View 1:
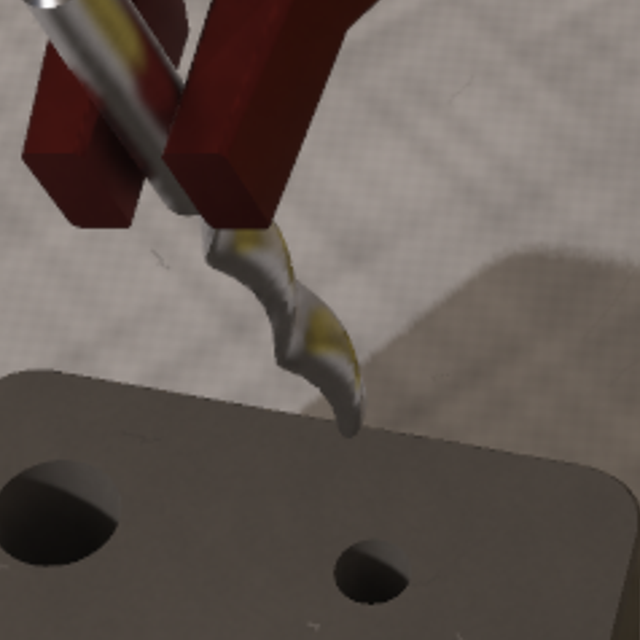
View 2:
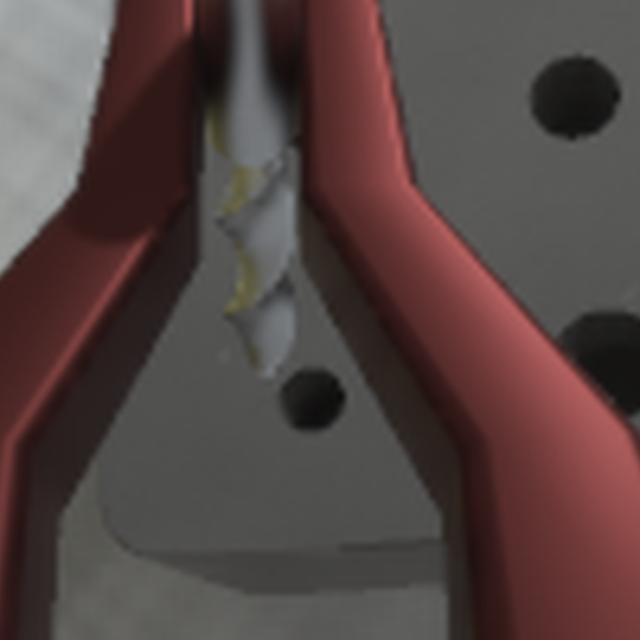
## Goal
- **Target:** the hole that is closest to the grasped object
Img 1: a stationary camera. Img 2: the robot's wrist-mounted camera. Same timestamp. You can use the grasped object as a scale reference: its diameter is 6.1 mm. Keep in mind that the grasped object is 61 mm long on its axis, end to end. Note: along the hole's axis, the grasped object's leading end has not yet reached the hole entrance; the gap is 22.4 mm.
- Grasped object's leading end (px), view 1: (351, 406)
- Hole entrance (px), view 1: (372, 571)
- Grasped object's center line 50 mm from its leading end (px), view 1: (115, 57)
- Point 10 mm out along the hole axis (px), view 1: (368, 502)
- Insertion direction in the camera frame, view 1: [0.00, 0.73, 0.68]
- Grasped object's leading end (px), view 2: (260, 347)
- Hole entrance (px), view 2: (311, 399)
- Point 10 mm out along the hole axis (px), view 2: (285, 377)
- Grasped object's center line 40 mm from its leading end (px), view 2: (249, 77)
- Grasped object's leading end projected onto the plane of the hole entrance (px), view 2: (320, 401)
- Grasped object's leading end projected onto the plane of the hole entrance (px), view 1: (362, 566)
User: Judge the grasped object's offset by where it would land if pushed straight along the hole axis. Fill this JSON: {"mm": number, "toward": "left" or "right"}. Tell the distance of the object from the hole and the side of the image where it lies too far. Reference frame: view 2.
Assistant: {"mm": 1.0, "toward": "right"}
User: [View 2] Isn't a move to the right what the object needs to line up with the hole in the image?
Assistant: No
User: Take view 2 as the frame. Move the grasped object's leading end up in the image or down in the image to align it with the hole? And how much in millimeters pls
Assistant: Up, 0.3 mm
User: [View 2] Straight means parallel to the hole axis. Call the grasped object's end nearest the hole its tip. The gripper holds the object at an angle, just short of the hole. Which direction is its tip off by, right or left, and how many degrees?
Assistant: Left, 14 degrees
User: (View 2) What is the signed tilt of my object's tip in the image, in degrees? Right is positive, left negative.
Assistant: -14°
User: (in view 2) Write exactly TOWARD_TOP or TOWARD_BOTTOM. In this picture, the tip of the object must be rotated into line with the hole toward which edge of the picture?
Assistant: TOWARD_TOP
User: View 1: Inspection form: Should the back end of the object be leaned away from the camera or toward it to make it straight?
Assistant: The back end should be leaned 6° away from the camera.
